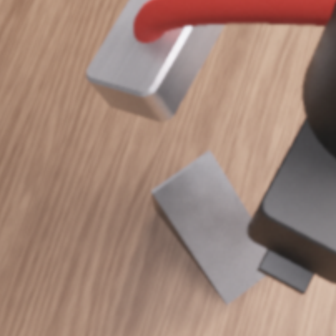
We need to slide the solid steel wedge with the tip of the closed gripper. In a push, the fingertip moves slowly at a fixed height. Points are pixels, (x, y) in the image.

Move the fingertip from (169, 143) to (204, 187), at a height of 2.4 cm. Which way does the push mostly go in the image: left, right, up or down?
down

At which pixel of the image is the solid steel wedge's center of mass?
(206, 217)

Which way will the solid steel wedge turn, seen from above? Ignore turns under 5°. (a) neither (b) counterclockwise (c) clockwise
c
